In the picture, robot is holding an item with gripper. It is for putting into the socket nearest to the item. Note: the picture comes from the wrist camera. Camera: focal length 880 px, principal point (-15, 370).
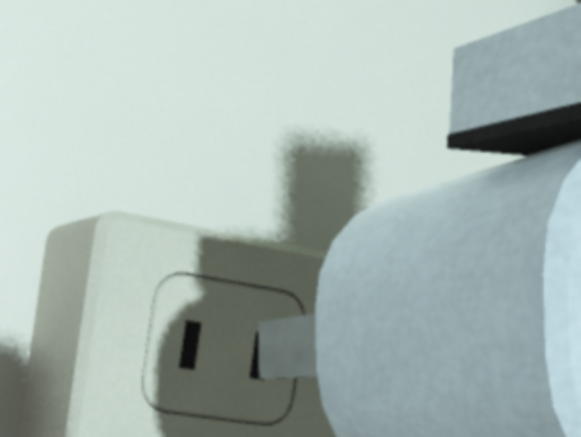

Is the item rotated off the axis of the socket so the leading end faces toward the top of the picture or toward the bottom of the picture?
Down
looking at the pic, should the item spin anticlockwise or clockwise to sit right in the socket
clockwise
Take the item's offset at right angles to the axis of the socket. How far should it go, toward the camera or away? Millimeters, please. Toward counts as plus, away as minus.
-12 mm
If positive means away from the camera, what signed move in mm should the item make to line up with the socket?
+12 mm
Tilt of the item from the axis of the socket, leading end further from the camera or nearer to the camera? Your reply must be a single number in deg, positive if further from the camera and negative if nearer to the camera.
-0.3
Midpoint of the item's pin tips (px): (311, 351)
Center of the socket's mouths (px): (225, 350)
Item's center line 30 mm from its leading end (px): (546, 330)
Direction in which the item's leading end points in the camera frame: [-0.28, 0.03, 0.96]
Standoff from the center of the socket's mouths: 38 mm
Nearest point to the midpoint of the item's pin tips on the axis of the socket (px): (398, 363)
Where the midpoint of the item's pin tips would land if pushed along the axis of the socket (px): (157, 340)
